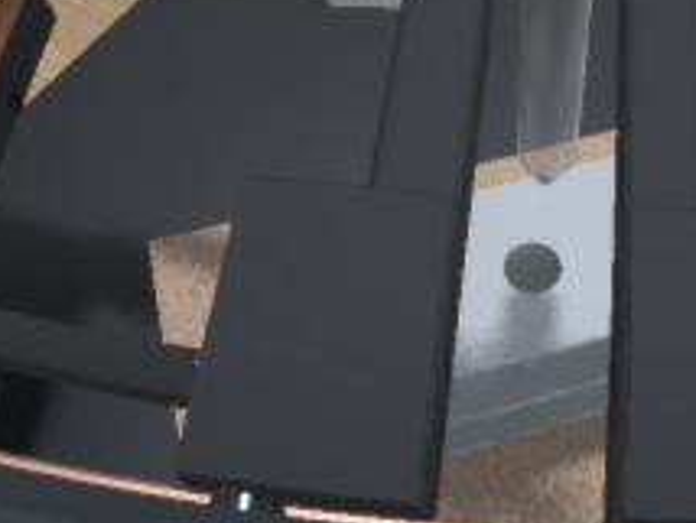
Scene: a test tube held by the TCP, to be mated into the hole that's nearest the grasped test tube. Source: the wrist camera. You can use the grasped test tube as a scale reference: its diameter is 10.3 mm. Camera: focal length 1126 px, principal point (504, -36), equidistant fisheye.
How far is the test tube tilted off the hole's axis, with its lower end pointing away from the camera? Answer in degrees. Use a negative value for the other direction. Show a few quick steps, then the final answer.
If it were straight, the test tube would be seen about 33° from end-on
It's seen about 33° from end-on
Its rear end leans 33 - 33 = 0°
Answer: 0
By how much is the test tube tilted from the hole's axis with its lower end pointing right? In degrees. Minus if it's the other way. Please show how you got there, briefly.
Lower end at (544, 179)
30 mm back along its center line: (551, 76)
If it were straight, that would be at (551, 76)
The difference has a component of 0.0 px right
At about 6.34 px/mm, that's 0.0 / 6.34 = 0.0 mm
Its rear end leans asin(0.0 / 30) = 0° that way
Answer: 0
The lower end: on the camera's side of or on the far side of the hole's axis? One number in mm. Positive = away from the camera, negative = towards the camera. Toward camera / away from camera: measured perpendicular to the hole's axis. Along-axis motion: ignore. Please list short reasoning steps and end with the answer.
Lower end at (544, 179), hole at (532, 267)
Gap along the axis ≈ 32.5 mm
Pushed straight in, it lands at (538, 266)
Its miss has a component of 2.1 px away from the camera
Scale that way ≈ 4.29 px/mm
Offset = 2.1 / 4.29 = 0.5 mm
Answer: 0.5
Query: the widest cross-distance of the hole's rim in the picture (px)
59
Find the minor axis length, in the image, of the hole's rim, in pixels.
51
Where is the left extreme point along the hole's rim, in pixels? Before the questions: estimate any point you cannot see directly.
(503, 265)
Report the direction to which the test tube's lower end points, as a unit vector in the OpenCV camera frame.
[-0.01, 0.69, 0.72]
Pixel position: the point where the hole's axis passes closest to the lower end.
(538, 181)
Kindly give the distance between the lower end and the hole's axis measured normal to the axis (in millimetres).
1.2
